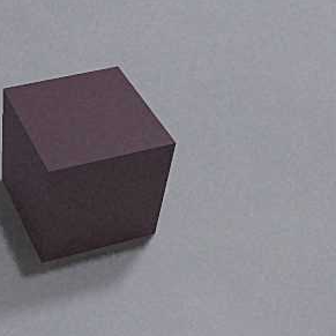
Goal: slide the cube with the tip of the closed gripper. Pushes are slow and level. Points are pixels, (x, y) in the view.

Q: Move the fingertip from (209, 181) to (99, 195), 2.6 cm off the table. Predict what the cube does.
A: It slides, and turns clockwise by about 25° (seen from above).
